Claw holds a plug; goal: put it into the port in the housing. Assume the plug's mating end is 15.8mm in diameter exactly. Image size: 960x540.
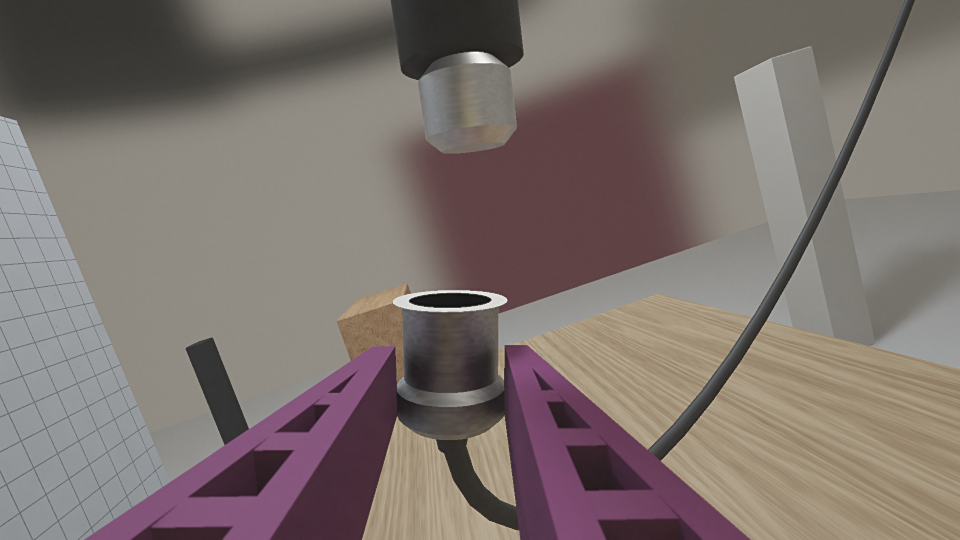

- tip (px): [473, 148]
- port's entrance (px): [450, 299]
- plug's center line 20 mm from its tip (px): [457, 26]
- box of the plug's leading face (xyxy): [441, 142, 504, 153]
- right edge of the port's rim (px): [491, 299]
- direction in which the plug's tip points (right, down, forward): [0.13, 0.98, 0.15]
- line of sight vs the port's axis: 79°

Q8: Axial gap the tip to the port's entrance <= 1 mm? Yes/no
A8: no
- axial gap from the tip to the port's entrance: 27.8 mm
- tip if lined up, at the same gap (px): [448, 152]
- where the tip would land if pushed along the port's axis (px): [473, 305]

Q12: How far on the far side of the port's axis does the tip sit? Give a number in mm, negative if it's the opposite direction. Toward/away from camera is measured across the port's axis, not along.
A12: -5.7

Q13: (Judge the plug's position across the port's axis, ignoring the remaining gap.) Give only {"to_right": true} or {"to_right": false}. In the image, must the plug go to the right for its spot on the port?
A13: {"to_right": false}

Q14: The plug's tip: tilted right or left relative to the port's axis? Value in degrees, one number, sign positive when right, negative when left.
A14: 7

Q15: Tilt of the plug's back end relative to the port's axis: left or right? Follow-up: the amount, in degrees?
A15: left, 7°

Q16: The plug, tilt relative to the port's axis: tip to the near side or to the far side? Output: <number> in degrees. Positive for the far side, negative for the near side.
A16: 1
